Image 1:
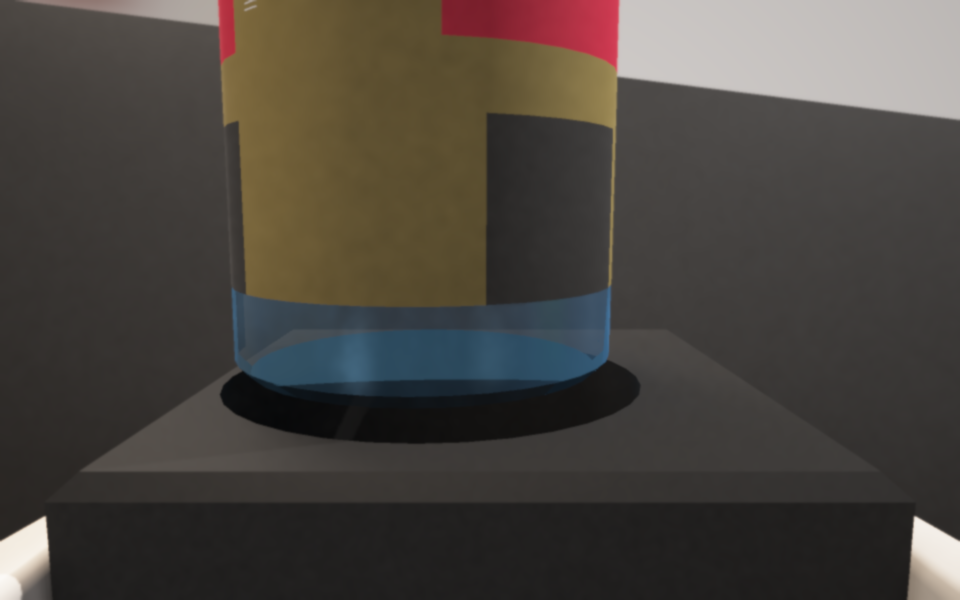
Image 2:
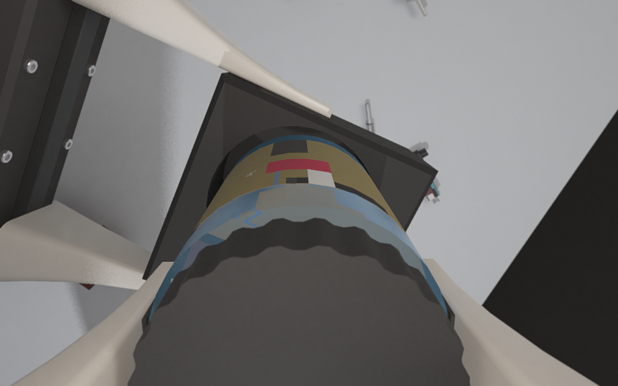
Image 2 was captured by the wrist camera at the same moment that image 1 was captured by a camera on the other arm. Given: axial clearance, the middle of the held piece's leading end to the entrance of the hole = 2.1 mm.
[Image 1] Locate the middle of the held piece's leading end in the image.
(425, 359)

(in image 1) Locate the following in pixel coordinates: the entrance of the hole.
(434, 376)

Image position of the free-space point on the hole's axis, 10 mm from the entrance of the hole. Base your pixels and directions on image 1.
(433, 311)

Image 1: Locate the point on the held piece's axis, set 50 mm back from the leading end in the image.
(423, 22)

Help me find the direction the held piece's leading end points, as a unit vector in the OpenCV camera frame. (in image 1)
[0.00, 0.99, 0.14]

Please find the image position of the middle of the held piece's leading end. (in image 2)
(298, 211)

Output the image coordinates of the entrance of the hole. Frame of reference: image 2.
(292, 210)

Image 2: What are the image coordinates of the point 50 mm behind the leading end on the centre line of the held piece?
(299, 273)

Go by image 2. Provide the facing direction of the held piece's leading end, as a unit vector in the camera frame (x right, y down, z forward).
[-0.02, -0.27, 0.96]

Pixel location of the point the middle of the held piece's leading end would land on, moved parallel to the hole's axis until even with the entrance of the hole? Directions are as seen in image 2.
(298, 209)

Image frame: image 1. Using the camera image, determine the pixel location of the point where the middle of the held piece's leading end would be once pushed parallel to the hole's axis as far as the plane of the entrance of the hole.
(425, 373)

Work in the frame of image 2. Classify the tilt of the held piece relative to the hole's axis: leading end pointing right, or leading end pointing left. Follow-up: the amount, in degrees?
0°

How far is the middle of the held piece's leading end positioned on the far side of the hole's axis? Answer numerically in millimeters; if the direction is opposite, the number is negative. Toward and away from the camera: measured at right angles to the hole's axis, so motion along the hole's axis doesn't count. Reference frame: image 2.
-0.5
